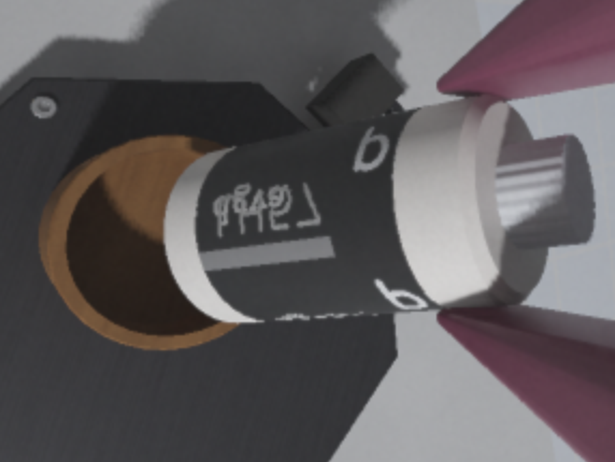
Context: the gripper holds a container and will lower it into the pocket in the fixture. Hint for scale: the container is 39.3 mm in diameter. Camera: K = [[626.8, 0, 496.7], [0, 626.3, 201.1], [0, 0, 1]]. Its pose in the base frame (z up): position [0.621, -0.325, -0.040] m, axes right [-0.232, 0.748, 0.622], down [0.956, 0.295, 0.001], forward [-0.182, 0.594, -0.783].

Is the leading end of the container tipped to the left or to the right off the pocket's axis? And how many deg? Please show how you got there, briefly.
Leading end at [234, 236]
50 mm back along its center line: [422, 210]
If it were straight, that would be at [322, 249]
The difference has a component of 115.5 px to the right
At about 4.96 px/mm, that's 115.5 / 4.96 = 23.3 mm
Its back end leans asin(23.3 / 50) = 28° that way, so its leading end points to the left
Answer: Left, 28 deg
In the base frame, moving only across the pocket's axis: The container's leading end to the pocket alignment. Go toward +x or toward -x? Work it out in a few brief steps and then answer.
Move to the right ≈ -9.7 mm, along [-0.30, 0.96, 0.00]
Move toward the bottom of the picture ≈ 1.3 mm, along [0.96, 0.30, 0.00]
x: -9.7 × -0.3 + 1.3 × 0.96 = 4.2 mm
Answer: +x
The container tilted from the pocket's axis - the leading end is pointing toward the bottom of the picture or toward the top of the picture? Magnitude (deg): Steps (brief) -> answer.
Leading end at [234, 236]
50 mm back along its center line: [422, 210]
If it were straight, that would be at [322, 249]
The difference has a component of 34.3 px toward the top of the picture
At about 5.48 px/mm, that's 34.3 / 5.48 = 6.3 mm
Its back end leans asin(6.3 / 50) = 7° that way, so its leading end points toward the bottom of the picture
Answer: Down, 7 deg
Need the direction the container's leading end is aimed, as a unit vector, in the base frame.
[0.26, -0.41, -0.88]
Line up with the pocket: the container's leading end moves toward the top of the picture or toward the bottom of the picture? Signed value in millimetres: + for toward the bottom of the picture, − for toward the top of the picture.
1.3
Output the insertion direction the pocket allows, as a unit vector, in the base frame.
[0.00, 0.00, -1.00]
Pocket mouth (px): [179, 241]
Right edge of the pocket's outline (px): [273, 238]
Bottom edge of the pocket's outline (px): [179, 335]
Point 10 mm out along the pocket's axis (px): [189, 244]
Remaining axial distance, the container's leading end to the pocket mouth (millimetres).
Unclear from nearly end-on: probably 0 to 18 mm. A look from the side would settle it.
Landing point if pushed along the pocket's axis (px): [223, 234]
